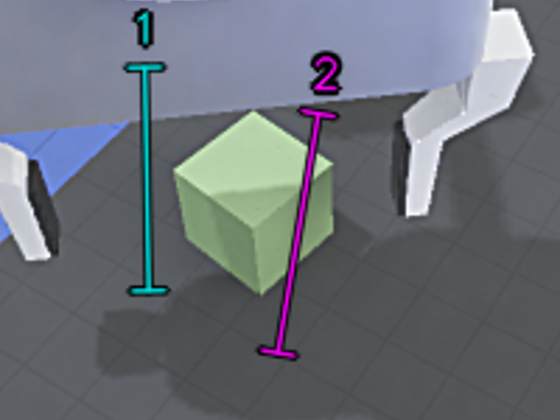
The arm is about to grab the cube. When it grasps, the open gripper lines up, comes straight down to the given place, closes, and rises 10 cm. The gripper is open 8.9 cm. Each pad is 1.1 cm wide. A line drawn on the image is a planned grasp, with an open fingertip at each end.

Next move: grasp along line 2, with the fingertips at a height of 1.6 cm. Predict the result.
It slips out as the fingers close.
